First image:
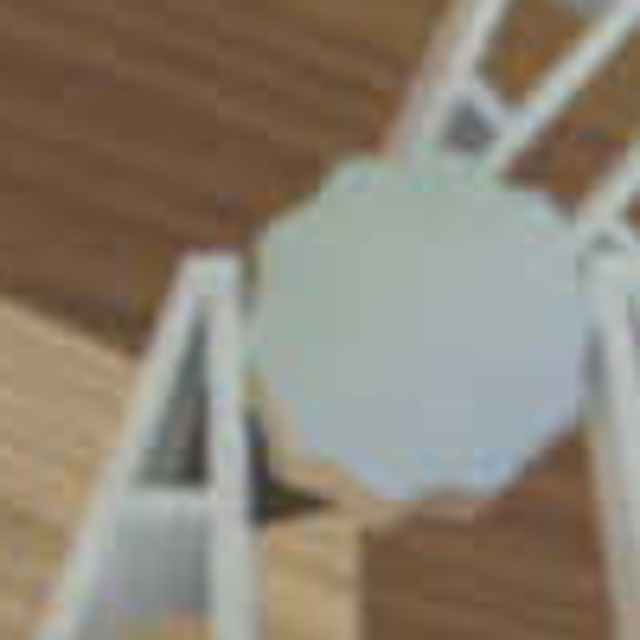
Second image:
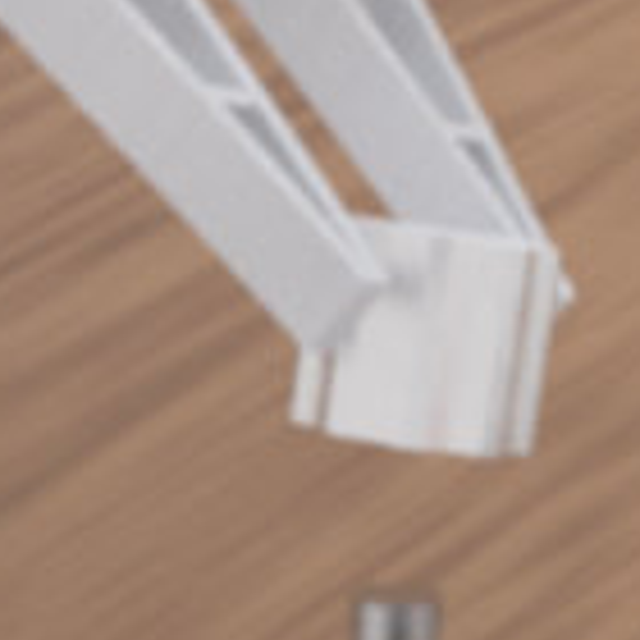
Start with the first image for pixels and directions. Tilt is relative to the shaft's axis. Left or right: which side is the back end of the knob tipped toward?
Left

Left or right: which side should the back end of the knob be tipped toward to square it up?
Right

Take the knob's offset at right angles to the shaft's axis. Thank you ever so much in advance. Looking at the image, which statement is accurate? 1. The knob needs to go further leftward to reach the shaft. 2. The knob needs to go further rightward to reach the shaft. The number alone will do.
2

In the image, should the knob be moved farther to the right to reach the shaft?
Yes

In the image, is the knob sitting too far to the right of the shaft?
No

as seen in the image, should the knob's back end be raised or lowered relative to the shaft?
it should be lowered.
